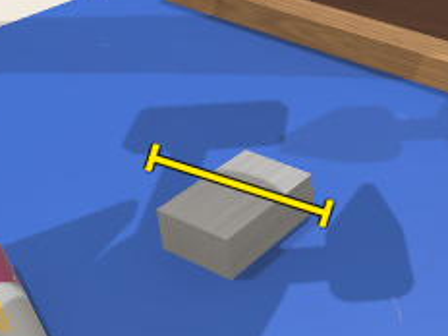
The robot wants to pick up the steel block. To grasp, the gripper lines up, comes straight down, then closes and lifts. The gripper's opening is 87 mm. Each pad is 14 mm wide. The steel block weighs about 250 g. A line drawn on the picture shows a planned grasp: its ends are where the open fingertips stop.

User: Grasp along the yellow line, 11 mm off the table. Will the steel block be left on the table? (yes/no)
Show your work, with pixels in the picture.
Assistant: Open fingertips: [152, 157] and [326, 213]
Way in: clear.
The fingers overlap it by 7 mm from their tips.
Width at the pads: 35 mm
Once gripped, the pads press on it about 5° from head-on.
Weight: about 250 g
Center of mass: [238, 210], 12 mm horizontally from the middle of where it's gripped
The pads can hold that.
Answer: no
